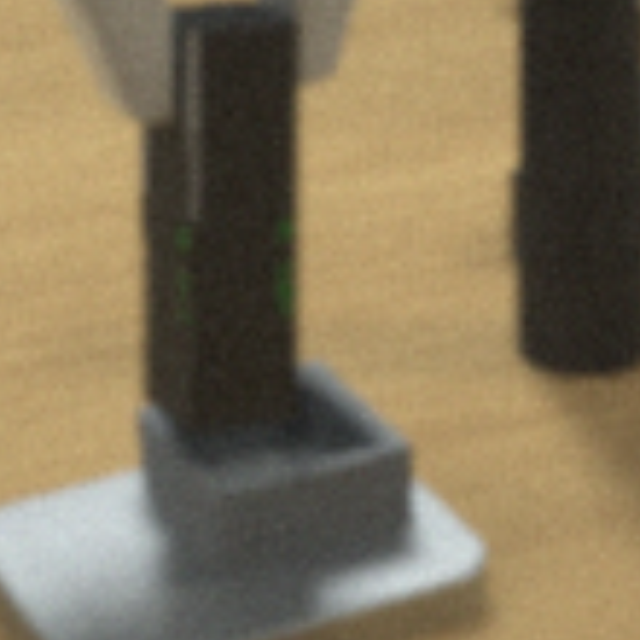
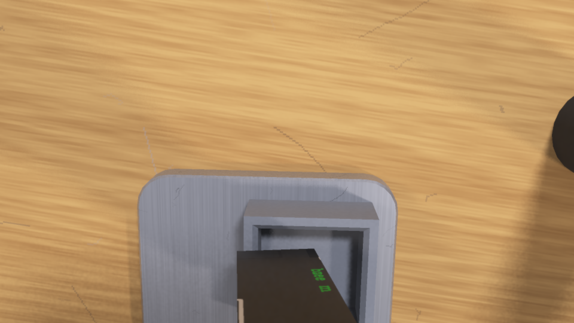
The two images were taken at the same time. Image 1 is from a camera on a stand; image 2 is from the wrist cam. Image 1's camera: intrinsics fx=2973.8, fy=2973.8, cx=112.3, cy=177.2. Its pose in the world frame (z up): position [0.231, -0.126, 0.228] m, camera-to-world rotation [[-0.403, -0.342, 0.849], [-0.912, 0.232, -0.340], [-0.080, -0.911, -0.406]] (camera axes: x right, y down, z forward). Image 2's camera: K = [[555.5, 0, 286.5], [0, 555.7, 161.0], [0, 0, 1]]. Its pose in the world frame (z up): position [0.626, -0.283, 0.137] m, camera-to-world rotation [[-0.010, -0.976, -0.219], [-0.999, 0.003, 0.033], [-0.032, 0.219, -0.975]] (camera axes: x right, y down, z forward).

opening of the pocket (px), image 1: (270, 426)
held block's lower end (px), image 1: (221, 412)
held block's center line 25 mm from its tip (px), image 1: (219, 243)
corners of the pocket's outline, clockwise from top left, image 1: (163, 412), (309, 373), (381, 440), (230, 482)
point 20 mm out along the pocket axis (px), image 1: (262, 302)
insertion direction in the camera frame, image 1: [0.08, 0.91, 0.41]
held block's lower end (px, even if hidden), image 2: (275, 286)
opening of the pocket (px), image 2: (309, 280)
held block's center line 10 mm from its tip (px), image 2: (279, 302)
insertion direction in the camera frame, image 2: [0.03, -0.22, 0.98]
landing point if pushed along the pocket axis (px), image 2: (276, 278)
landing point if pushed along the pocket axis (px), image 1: (223, 438)
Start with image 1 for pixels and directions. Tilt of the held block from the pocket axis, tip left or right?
left
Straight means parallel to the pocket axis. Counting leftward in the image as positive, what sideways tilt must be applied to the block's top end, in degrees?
3°
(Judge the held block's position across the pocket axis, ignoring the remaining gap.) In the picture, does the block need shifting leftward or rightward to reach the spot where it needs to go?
It needs shifting rightward.
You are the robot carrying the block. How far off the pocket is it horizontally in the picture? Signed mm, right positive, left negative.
-6.9 mm
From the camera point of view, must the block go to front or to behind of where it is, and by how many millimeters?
To behind, 2.5 mm
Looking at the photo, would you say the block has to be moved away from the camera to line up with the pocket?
Yes
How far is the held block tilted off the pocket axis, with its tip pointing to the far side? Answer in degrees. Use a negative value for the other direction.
-10
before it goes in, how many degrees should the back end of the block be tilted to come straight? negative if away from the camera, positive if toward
+10°
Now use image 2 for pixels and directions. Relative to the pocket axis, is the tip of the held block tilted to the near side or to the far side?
far side
